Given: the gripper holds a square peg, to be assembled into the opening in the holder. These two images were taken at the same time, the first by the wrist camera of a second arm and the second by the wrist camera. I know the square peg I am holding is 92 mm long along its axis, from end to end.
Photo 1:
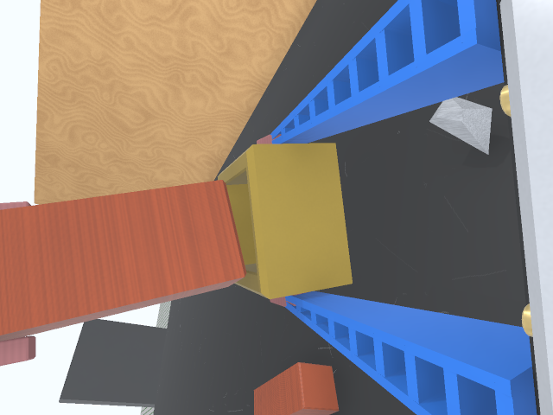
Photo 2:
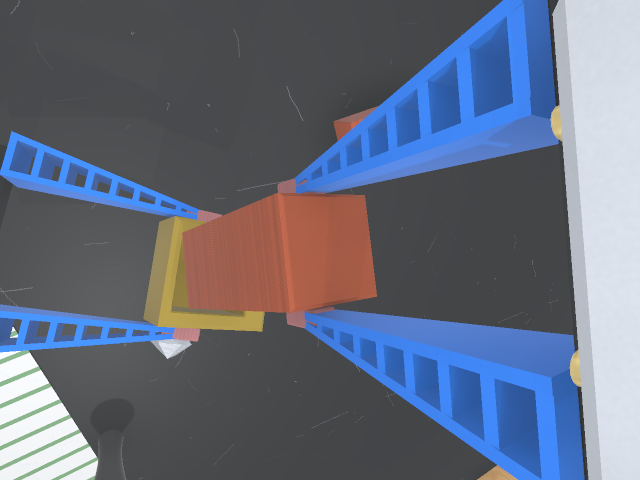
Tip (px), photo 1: (228, 237)
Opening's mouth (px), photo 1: (237, 223)
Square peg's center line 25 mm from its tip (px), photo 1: (164, 249)
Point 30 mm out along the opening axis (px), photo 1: (160, 231)
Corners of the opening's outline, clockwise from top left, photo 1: (223, 185), (245, 169), (256, 273), (231, 266)
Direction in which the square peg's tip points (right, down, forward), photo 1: [0.93, -0.16, 0.34]
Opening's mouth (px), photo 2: (215, 276)
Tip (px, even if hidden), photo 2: (220, 267)
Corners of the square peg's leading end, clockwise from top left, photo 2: (183, 235), (247, 232), (253, 296), (190, 305)
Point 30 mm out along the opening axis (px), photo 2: (238, 278)
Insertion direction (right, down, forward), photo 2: [-0.56, 0.05, 0.82]
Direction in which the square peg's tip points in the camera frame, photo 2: [-0.59, 0.12, 0.80]
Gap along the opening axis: 4 mm
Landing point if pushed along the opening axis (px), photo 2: (217, 267)
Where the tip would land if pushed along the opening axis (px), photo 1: (239, 236)

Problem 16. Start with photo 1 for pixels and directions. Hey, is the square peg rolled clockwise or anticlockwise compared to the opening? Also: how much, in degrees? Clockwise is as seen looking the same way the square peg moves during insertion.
13° anticlockwise

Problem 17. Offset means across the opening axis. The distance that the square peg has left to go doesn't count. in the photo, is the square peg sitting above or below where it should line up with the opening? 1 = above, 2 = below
2

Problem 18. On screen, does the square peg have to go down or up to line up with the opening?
Up

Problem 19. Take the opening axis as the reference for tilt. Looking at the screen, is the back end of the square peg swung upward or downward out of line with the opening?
downward

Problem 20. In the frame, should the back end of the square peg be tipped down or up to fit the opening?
up

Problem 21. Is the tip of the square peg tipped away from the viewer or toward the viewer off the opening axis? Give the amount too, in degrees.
2° toward

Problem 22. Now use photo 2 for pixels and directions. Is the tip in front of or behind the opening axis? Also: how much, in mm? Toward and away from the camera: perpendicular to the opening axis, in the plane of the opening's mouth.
1 mm behind
